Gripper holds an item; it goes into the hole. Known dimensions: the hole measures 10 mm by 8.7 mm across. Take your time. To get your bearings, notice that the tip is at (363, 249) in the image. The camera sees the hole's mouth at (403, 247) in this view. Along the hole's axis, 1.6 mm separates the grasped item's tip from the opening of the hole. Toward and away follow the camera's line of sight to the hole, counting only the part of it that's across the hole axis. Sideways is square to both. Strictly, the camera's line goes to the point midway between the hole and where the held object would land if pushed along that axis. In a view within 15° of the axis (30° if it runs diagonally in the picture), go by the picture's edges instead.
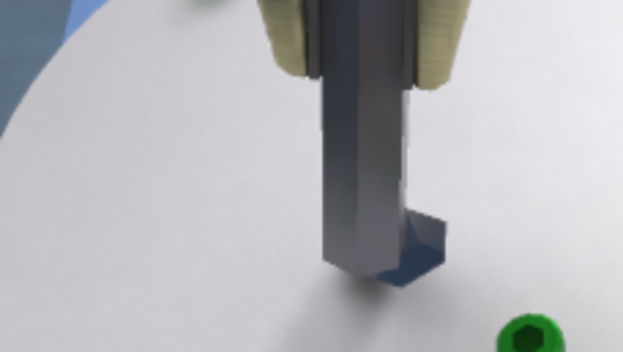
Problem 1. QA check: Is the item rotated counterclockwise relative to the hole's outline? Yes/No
No
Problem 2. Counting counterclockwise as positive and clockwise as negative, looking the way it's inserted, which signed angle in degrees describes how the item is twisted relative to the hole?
-5°
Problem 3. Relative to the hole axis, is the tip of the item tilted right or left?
left
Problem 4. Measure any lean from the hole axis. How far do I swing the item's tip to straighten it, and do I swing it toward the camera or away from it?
8°, away from the camera
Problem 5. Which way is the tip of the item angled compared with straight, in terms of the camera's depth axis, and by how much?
Toward the camera, 8°
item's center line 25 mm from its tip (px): (367, 35)
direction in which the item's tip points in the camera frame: [-0.06, 0.82, 0.58]
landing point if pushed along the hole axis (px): (368, 258)
